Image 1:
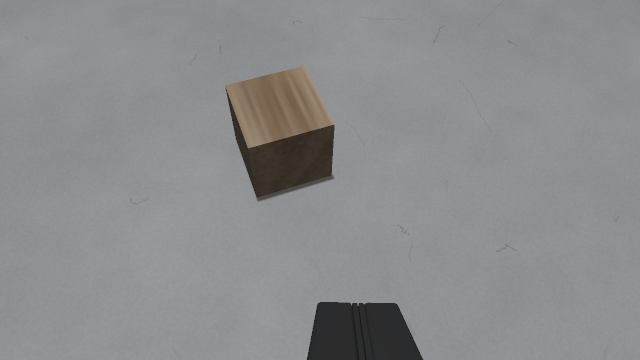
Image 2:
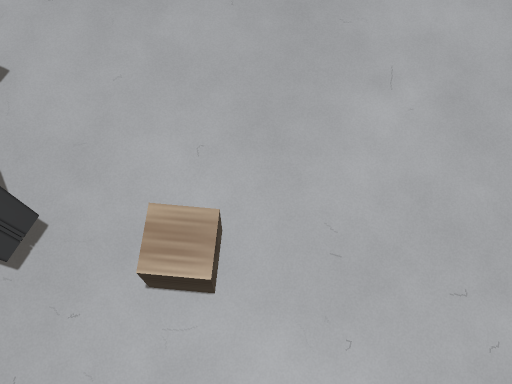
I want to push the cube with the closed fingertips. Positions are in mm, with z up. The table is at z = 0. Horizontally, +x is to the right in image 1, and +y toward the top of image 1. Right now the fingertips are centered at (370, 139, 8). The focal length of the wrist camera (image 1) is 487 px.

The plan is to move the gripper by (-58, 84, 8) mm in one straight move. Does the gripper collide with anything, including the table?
Yes.
